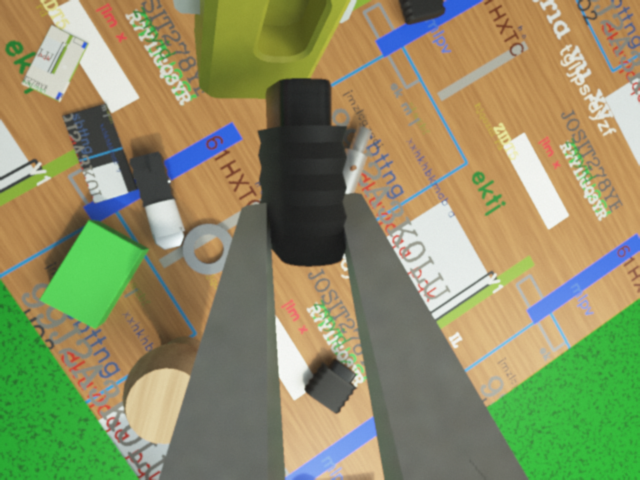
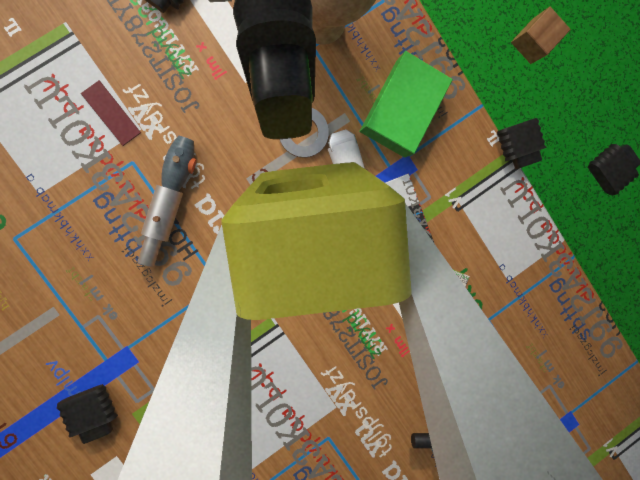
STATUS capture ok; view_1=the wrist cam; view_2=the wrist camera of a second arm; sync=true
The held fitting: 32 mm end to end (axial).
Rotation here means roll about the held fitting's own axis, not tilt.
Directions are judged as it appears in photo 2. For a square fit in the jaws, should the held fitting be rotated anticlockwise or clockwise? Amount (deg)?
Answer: clockwise, 13°
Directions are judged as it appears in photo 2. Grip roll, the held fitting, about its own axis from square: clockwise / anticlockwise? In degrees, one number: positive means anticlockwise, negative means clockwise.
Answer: 13
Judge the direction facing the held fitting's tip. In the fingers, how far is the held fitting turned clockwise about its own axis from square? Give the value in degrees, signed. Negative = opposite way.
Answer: -13
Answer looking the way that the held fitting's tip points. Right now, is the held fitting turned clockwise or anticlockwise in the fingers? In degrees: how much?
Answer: clockwise, 13°
